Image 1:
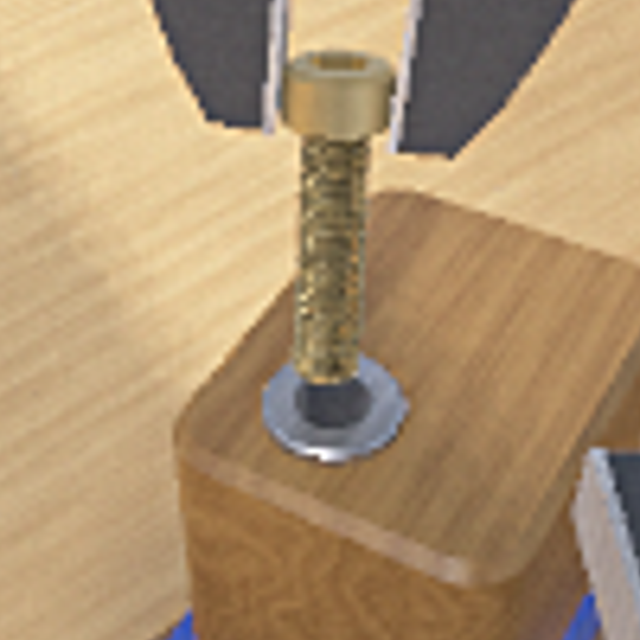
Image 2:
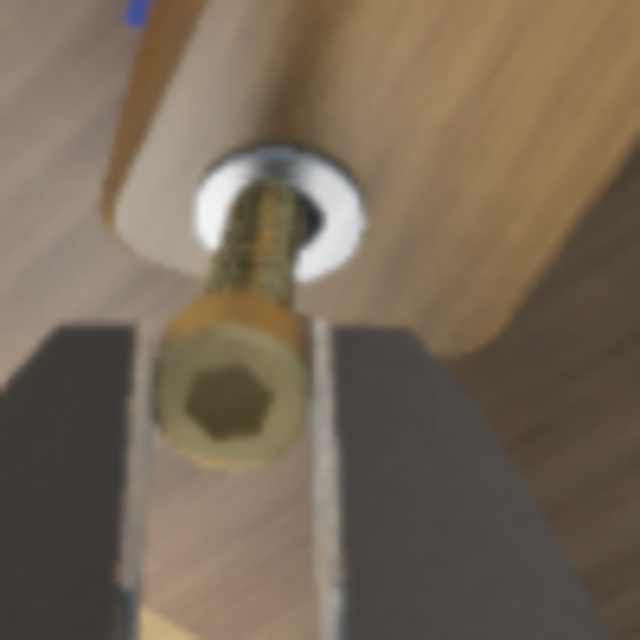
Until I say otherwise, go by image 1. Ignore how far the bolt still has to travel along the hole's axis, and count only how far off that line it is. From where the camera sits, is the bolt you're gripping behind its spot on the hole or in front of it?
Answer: Behind

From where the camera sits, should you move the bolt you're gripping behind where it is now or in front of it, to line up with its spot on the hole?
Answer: In front

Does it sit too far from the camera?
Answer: Yes.

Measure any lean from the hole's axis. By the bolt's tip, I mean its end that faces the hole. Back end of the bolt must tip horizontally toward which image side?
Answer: Left

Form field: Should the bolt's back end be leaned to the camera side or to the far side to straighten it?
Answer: The back end should be leaned 18° to the camera side.
